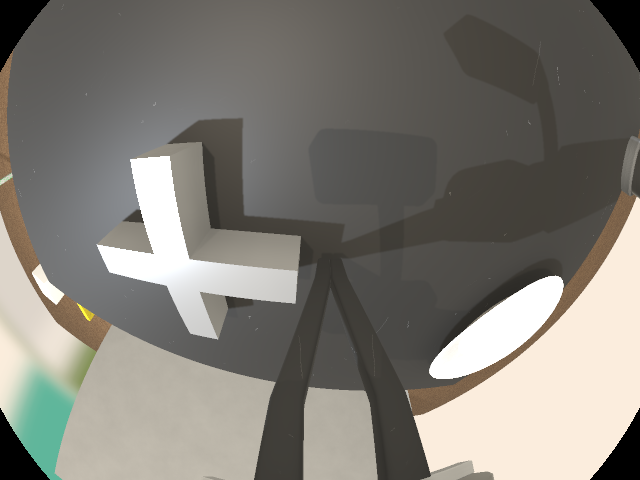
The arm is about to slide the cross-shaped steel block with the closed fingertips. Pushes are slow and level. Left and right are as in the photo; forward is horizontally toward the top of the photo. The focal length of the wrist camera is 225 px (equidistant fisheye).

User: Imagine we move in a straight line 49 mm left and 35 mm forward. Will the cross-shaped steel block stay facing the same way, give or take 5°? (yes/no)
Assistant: no
